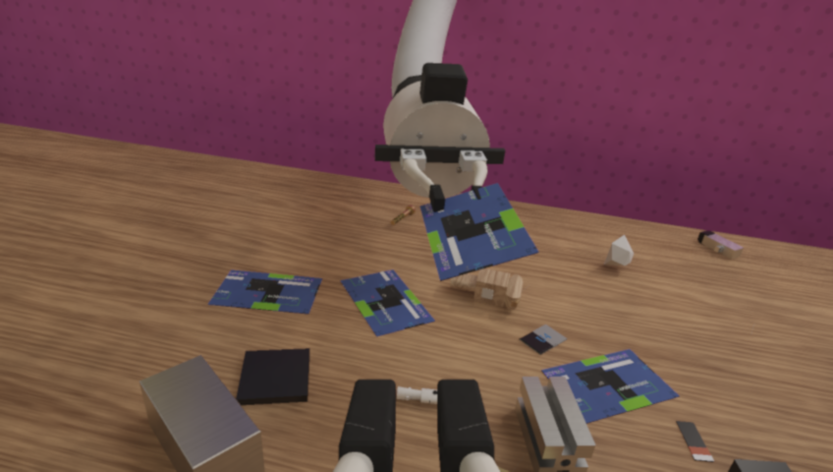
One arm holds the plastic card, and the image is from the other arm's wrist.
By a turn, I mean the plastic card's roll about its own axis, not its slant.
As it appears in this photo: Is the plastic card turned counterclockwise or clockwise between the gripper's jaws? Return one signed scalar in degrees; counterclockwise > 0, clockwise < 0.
19

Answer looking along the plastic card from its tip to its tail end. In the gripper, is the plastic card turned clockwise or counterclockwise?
counterclockwise

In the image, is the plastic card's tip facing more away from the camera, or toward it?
toward

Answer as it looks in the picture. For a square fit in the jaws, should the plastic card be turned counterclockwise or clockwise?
clockwise
